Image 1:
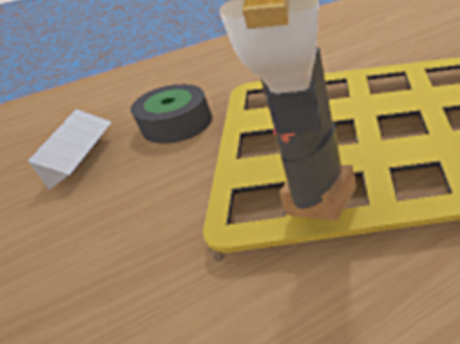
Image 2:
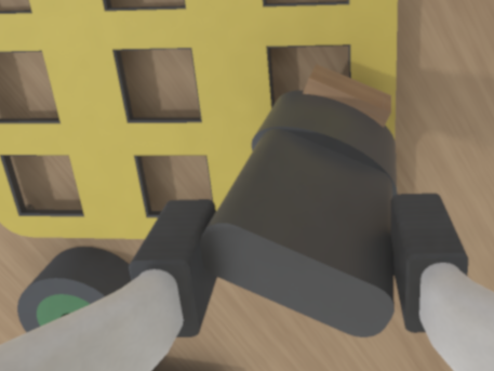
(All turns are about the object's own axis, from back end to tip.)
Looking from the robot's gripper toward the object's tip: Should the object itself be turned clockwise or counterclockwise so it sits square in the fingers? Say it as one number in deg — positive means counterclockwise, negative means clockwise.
+23
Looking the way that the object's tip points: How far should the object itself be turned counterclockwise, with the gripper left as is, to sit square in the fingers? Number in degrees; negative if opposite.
+23
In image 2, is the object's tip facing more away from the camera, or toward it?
Away
